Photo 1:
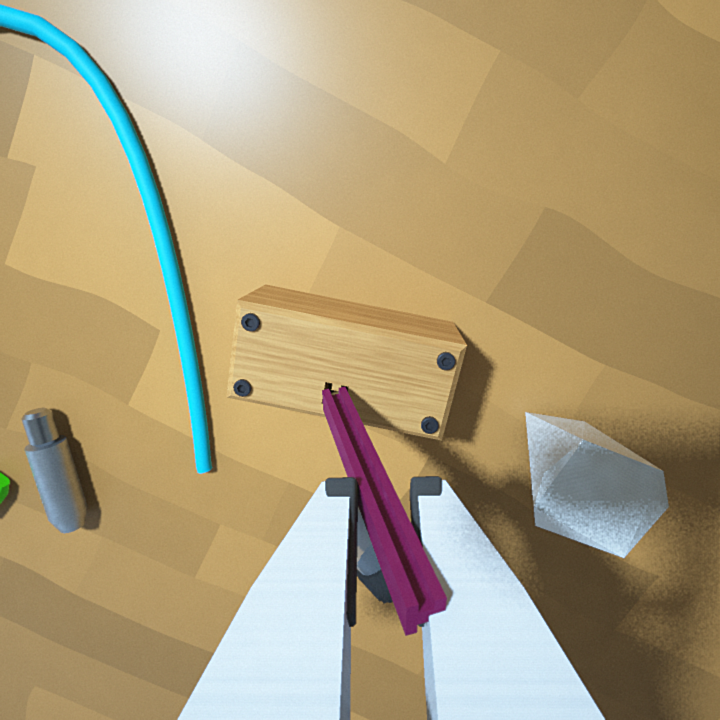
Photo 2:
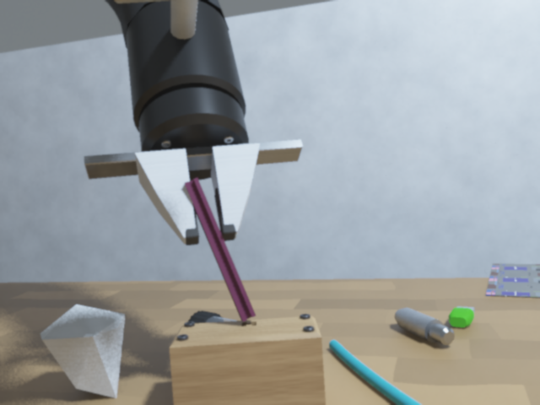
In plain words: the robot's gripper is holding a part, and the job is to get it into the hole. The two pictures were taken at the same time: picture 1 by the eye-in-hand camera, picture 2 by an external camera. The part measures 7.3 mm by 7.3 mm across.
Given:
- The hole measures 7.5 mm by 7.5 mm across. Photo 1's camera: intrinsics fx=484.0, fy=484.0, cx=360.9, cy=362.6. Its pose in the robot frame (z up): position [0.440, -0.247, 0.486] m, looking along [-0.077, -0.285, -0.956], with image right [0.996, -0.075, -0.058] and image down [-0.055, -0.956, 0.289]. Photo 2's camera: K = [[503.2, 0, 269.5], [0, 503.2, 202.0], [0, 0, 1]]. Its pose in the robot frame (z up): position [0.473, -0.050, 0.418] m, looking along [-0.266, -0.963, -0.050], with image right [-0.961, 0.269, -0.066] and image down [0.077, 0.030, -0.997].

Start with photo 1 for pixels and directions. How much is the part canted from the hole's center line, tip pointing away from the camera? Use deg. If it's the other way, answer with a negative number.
-4

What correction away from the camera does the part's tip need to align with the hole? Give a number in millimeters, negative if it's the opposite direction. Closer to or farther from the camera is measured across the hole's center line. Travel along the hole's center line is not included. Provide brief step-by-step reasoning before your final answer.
Photo 1: tip at (334, 398), hole at (335, 395)
Photo 2: tip at (248, 318), hole at (249, 323)
Let g be the gap along the axis, d the offset away from photo 1's camera, and s the offset to the right in photo 1
s ≈ 0.0 mm
In photo 1 it looks 1.1 mm out along the axis: 0.37 g + 0.93 d = 1.1
In photo 2 it looks 2.9 mm out along the axis: 0.96 g + 0.28 d + 0.04 s = 2.9
Solving: g = 3.0 mm, d = 0.0 mm
=> 0.0

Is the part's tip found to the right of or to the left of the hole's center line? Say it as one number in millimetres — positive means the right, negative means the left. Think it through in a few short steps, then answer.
Tip at (334, 398), hole at (335, 395)
Gap along the axis ≈ 3.0 mm
Pushed straight in, it lands at (335, 395)
Its miss has a component of 0.1 px to the right
Scale that way ≈ 3.17 px/mm
Offset = 0.1 / 3.17 = 0.0 mm
=> 0.0

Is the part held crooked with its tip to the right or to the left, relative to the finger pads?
left

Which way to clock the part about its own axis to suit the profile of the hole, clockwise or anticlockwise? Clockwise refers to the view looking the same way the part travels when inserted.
clockwise

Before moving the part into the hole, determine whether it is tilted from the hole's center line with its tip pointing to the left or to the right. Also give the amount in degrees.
20° left

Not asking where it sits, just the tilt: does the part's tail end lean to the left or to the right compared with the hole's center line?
right

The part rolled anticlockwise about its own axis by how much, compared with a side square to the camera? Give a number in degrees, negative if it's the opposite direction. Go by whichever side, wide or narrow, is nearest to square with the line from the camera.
-17
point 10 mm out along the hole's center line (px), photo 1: (331, 407)
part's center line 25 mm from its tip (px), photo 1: (353, 444)
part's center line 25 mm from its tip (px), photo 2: (229, 273)
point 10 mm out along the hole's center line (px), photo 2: (247, 304)
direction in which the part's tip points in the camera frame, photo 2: [0.39, 0.92, -0.05]
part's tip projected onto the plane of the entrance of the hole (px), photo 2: (249, 323)

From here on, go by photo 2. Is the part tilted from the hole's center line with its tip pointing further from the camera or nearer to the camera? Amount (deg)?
7° nearer
